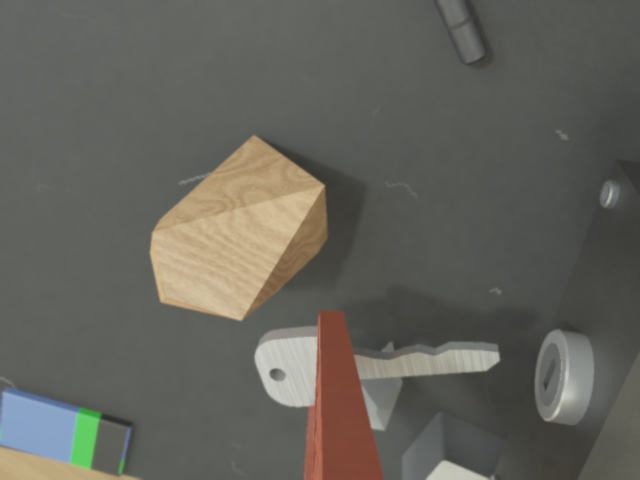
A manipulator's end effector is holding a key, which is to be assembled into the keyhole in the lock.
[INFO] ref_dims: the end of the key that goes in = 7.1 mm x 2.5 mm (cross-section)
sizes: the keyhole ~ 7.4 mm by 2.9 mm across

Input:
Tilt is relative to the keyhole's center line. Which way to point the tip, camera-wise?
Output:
Away from the camera.
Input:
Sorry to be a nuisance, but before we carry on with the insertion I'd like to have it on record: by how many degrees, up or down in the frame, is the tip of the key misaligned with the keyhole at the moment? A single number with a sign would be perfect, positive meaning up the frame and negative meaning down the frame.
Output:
+13.9°
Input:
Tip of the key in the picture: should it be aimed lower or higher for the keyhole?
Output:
lower
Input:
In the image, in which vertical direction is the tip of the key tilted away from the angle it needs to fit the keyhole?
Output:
Up
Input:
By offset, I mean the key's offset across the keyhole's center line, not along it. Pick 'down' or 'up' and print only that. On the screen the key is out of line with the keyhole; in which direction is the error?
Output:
up
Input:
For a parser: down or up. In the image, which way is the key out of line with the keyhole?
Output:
up
